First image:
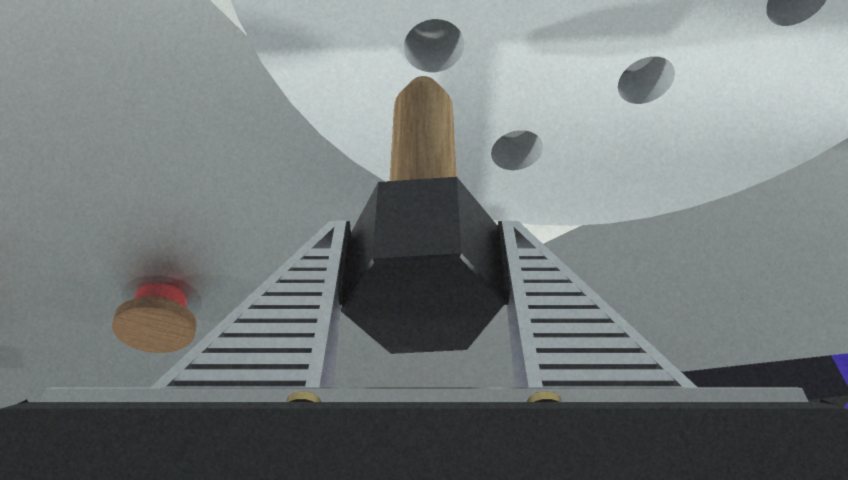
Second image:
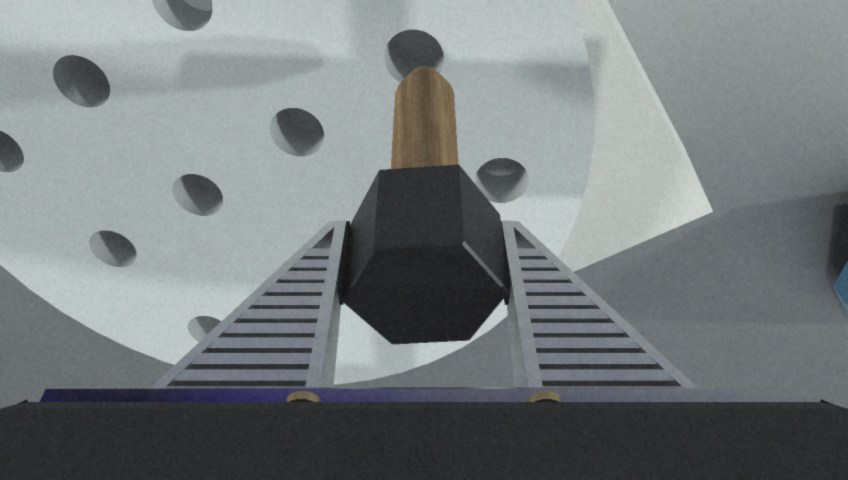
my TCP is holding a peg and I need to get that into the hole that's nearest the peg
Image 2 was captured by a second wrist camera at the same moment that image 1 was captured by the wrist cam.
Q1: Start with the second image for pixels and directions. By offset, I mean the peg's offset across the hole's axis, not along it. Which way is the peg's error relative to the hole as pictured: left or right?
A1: Right

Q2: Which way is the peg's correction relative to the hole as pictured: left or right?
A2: Left

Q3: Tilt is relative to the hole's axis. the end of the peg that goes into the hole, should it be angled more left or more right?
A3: right

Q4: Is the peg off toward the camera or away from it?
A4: toward

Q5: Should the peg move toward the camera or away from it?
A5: away

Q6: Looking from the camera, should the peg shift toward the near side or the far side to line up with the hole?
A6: Far side

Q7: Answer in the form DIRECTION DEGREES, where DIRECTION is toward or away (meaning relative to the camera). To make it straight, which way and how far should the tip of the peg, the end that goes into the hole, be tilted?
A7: away 4
